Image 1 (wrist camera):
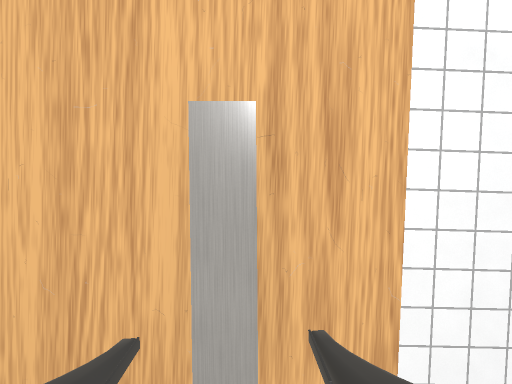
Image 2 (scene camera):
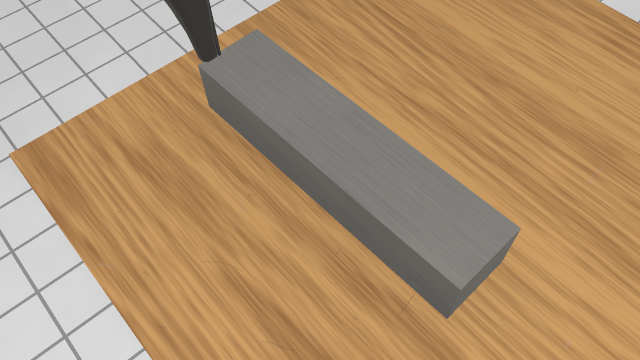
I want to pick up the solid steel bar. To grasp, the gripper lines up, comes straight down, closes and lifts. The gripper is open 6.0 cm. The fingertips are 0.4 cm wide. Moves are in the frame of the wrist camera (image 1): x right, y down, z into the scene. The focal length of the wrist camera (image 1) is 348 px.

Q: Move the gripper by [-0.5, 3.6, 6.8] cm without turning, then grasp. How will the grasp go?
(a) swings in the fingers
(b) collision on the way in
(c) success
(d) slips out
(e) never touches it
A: a
